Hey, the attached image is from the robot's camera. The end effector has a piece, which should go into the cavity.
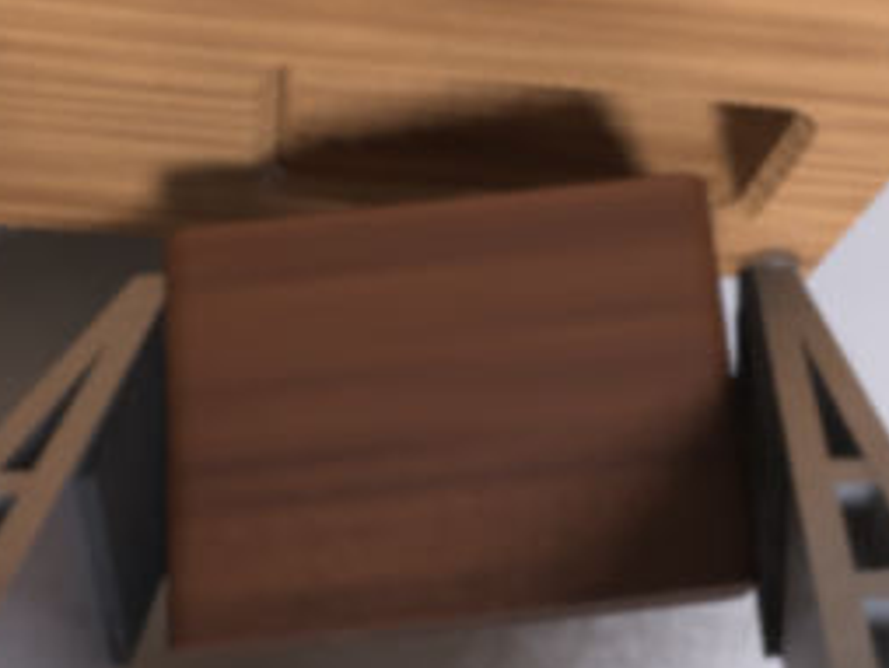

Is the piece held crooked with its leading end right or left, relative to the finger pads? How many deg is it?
6 degrees left
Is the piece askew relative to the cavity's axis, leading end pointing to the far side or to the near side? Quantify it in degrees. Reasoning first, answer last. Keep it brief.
If it were straight, the piece would be seen about 66° from end-on
It's seen about 73° from end-on
Its rear end leans 73 - 66 = 7° to the far side, so its leading end points to the near side
Answer: 7 degrees to the near side
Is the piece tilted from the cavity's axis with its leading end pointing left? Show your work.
Leading end at [447, 237]
30 mm back along its center line: [474, 587]
If it were straight, that would be at [432, 582]
The difference has a component of 40.8 px right
At about 12.41 px/mm, that's 40.8 / 12.41 = 3.3 mm
Its rear end leans asin(3.3 / 30) = 6° that way, so its leading end points left
Answer: yes
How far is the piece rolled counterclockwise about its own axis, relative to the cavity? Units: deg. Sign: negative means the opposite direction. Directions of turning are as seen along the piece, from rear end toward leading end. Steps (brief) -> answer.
Across its leading end, its midline runs from [191, 265] to [700, 209]
Matched to the cavity, that would run from [182, 248] to [691, 226]
So it's rolled about 13° counterclockwise
Answer: 13
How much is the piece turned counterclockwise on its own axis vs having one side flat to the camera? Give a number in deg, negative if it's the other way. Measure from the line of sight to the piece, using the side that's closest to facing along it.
5
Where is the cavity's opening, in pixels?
[528, 156]
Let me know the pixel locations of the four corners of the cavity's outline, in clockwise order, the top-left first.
[278, 70], [807, 119], [733, 226], [272, 189]
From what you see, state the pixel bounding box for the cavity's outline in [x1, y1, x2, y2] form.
[272, 70, 807, 226]
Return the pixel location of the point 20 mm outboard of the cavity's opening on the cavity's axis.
[526, 362]
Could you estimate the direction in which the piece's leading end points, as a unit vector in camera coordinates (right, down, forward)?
[-0.11, -0.93, 0.36]
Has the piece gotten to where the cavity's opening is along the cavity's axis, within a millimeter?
no
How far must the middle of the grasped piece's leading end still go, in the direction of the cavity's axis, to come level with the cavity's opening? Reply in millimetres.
8.7 mm
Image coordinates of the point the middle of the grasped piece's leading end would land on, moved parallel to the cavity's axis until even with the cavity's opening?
[450, 150]
